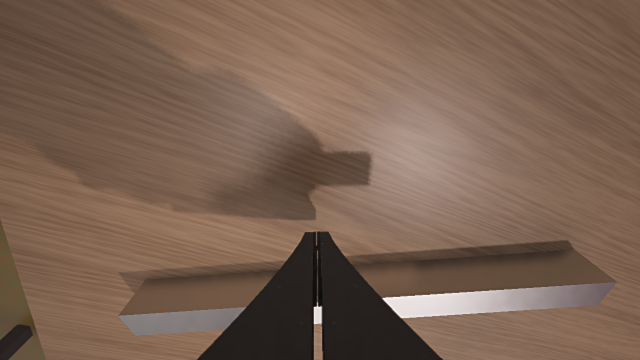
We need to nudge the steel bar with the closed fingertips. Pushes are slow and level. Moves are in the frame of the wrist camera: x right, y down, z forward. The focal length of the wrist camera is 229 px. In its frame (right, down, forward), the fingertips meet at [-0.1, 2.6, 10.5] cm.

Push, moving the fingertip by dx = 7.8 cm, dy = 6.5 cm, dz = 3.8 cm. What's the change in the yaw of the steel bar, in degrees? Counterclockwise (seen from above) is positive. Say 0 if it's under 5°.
-19
